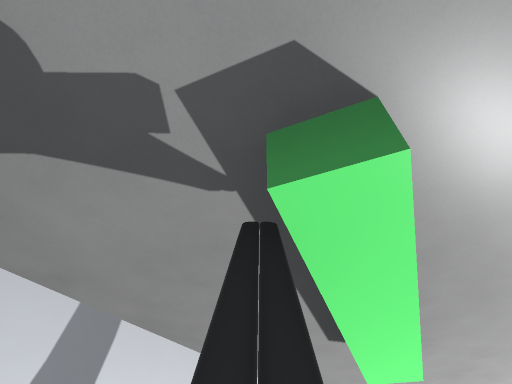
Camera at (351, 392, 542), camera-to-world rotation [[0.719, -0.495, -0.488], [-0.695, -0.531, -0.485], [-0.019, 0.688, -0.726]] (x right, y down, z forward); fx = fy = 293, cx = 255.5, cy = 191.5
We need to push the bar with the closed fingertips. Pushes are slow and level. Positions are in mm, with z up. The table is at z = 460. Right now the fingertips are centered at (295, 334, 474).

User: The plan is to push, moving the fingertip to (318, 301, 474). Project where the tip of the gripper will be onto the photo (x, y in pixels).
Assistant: (363, 240)

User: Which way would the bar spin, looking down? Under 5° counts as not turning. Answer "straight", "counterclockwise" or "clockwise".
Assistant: clockwise
